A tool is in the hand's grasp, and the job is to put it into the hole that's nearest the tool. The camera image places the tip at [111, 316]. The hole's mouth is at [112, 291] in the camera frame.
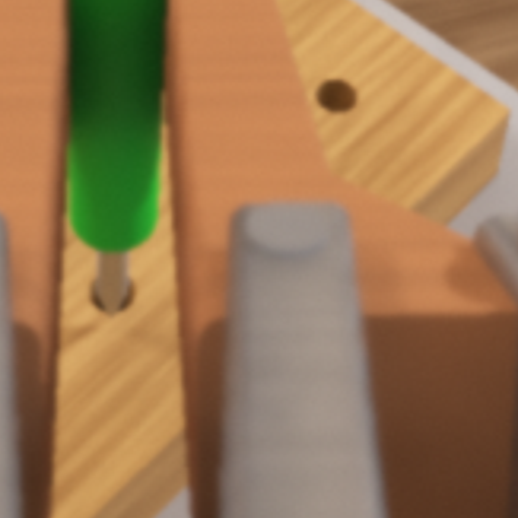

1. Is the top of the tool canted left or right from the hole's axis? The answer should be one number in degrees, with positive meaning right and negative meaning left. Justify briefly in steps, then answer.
Tip at [111, 316]
30 mm back along its center line: [115, 115]
If it were straight, that would be at [109, 120]
The difference has a component of 5.9 px right
At about 11.4 px/mm, that's 5.9 / 11.4 = 0.5 mm
Its top leans asin(0.5 / 30) = 1° that way, so its tip points left
Answer: 1

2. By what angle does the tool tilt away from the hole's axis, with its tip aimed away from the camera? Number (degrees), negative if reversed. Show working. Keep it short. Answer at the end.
If it were straight, the tool would be seen about 32° from end-on
It's seen about 33° from end-on
Its top leans 33 - 32 = 1° away from the camera, so its tip points toward the camera
Answer: -1

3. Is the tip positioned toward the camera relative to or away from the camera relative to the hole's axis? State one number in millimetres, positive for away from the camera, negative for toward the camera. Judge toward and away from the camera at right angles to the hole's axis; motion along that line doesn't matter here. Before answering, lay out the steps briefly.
Tip at [111, 316], hole at [112, 291]
Gap along the axis ≈ 1.2 mm
Pushed straight in, it lands at [111, 322]
Its miss has a component of 31.3 px toward the camera
Scale that way ≈ 9.02 px/mm
Offset = 31.3 / 9.02 = 3.5 mm
Answer: -3.5

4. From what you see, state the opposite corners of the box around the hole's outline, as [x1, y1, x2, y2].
[88, 270, 136, 313]

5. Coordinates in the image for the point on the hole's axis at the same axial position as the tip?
[112, 284]
